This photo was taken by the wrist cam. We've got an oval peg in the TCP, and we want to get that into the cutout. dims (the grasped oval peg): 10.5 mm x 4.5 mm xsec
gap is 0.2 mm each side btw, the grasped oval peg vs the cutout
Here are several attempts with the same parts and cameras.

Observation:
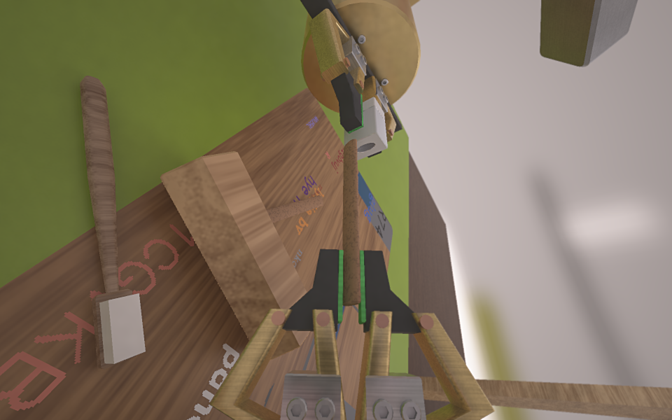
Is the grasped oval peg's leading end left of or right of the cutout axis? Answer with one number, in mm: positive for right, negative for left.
-8
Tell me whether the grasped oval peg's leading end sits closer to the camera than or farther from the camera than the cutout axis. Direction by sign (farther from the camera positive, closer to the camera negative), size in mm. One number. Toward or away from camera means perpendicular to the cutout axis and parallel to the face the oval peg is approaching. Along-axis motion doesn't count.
-7
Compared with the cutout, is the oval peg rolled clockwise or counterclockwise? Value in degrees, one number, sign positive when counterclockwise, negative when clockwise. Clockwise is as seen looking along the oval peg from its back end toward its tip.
25
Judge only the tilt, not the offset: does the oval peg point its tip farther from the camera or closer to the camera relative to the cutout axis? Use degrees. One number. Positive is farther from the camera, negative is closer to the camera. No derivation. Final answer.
0

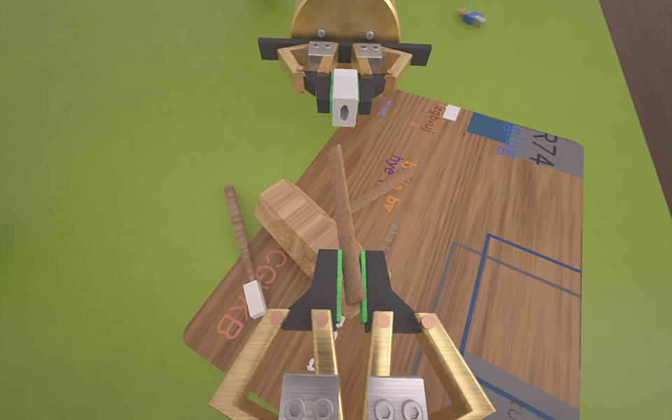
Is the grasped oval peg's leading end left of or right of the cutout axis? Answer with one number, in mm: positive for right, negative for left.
-5
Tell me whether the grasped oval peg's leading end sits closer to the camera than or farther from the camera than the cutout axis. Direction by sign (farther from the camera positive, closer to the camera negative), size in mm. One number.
1
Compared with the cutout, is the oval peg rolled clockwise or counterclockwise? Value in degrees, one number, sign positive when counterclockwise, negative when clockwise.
-29
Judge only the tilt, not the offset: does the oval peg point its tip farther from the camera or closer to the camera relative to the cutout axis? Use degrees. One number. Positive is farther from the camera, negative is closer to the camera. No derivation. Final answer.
3

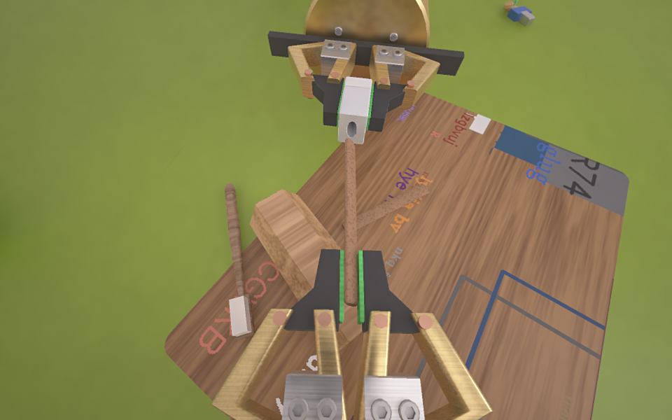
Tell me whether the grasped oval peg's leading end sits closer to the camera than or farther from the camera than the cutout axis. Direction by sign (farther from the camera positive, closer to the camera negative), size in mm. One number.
4
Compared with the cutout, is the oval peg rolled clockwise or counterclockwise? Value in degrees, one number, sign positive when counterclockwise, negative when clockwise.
21
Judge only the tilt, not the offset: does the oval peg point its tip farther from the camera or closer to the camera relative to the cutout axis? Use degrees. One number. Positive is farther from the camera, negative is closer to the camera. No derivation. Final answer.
2

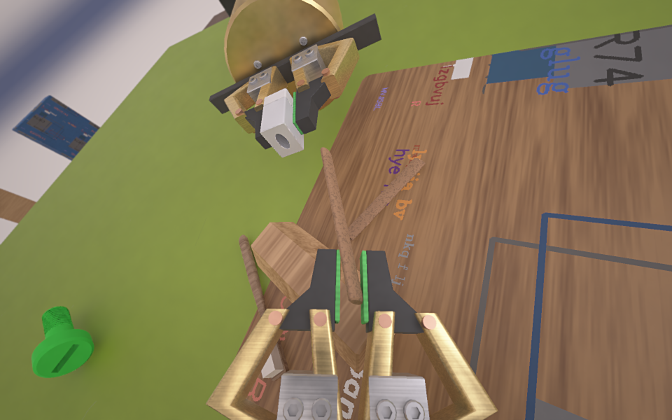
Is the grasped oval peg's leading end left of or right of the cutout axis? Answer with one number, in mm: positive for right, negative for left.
23
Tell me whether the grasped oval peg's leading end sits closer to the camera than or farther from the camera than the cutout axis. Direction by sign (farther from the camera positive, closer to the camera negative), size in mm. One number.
5
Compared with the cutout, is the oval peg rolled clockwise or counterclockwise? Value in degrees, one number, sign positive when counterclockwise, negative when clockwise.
2
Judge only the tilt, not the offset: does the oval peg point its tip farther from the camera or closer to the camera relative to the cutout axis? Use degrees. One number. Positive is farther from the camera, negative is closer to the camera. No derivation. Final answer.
3

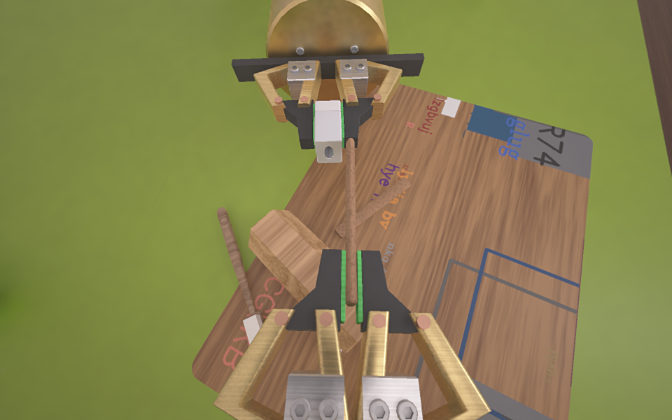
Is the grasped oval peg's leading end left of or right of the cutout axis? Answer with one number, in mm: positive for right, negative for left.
11
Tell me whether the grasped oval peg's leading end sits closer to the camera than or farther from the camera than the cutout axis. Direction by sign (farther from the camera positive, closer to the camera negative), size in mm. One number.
-8
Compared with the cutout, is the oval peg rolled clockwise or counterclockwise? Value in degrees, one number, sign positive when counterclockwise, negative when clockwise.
-3
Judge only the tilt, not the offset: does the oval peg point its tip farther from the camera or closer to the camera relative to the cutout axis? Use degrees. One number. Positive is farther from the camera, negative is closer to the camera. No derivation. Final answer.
6

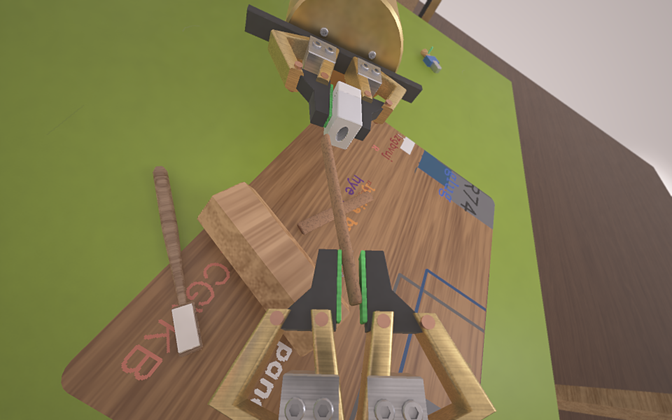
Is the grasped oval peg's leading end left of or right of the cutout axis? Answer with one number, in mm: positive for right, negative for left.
-9
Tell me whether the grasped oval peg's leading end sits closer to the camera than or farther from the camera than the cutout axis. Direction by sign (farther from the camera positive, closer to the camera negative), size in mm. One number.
-3
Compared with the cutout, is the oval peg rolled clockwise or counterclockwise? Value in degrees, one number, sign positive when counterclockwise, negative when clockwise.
13
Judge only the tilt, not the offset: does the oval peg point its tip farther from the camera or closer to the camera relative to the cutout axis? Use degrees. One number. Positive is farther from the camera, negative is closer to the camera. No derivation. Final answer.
-3

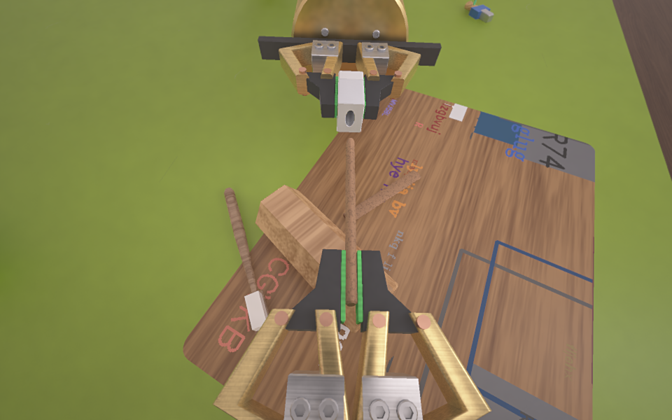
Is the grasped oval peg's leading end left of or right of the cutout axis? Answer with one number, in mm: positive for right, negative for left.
0
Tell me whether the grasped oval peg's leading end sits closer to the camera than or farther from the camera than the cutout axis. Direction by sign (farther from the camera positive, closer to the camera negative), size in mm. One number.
0
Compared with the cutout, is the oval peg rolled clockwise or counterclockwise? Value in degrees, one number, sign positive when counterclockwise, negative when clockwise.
0
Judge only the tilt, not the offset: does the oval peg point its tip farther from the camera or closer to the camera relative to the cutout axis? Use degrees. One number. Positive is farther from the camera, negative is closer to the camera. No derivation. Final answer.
0

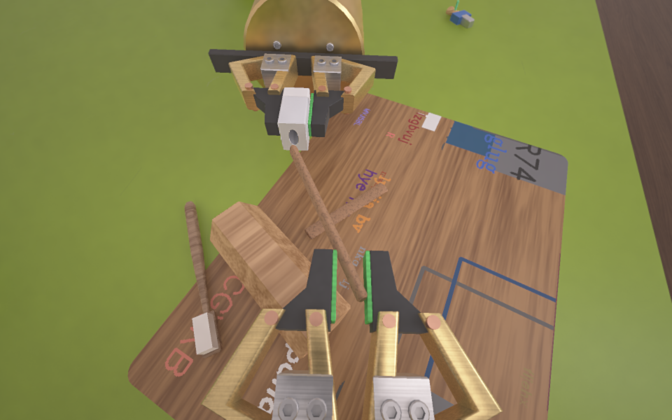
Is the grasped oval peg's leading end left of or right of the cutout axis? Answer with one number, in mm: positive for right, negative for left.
1
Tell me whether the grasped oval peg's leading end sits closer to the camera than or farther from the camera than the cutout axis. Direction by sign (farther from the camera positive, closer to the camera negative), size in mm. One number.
-2
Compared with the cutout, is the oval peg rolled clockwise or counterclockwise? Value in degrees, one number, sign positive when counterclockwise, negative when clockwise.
5
